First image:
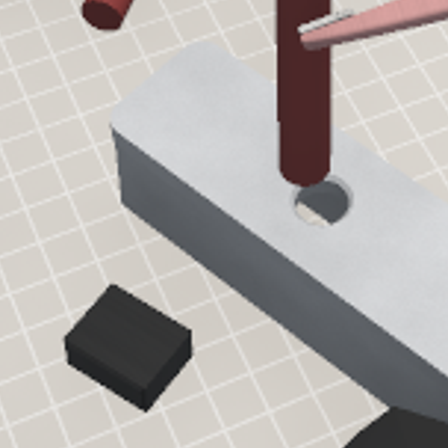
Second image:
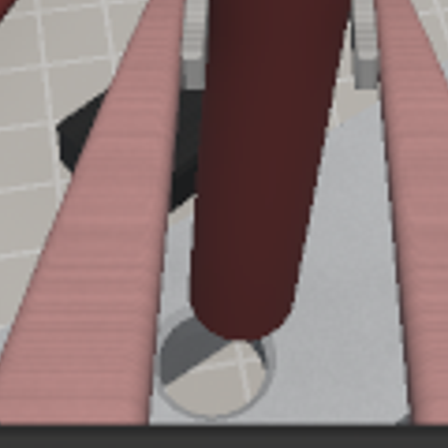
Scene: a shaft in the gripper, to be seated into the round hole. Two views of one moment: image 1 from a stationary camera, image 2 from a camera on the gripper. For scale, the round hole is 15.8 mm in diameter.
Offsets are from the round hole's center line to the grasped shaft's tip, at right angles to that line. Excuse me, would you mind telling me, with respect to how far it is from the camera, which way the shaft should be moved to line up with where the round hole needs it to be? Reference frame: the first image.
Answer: Nearer the camera
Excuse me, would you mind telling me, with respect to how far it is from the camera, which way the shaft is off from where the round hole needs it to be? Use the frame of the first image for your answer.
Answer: Too far from the camera
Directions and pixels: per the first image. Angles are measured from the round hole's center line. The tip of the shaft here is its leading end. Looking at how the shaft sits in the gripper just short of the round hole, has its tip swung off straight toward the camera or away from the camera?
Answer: Its tip has swung 2° toward the camera.
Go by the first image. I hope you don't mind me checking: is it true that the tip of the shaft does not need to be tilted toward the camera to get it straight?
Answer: Yes
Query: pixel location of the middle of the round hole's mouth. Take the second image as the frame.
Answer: [212, 358]
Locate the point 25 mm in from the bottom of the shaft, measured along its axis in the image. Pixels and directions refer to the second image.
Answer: [253, 199]
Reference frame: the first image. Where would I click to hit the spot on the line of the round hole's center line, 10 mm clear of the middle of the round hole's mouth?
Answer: [322, 178]
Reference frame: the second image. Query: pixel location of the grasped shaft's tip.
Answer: [241, 291]
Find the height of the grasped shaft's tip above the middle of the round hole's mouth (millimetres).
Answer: 12.3
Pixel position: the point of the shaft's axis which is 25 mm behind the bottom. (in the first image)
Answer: [304, 107]
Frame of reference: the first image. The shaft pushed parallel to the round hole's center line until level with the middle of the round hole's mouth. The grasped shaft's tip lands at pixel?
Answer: [304, 191]
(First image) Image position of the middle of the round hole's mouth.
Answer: [322, 199]
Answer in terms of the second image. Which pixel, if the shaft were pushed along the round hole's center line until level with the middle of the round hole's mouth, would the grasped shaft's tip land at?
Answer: [240, 331]
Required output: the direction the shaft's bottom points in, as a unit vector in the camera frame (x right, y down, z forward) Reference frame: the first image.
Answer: [-0.03, 0.76, 0.65]
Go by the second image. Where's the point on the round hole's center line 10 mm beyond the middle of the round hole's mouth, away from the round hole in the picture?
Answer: [212, 326]
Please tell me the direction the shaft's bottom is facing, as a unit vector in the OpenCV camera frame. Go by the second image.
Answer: [-0.08, 0.66, 0.75]
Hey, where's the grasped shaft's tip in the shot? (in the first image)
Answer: [304, 165]
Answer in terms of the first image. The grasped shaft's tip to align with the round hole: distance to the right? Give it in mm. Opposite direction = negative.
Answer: 5.1
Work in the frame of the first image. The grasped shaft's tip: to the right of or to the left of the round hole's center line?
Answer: left
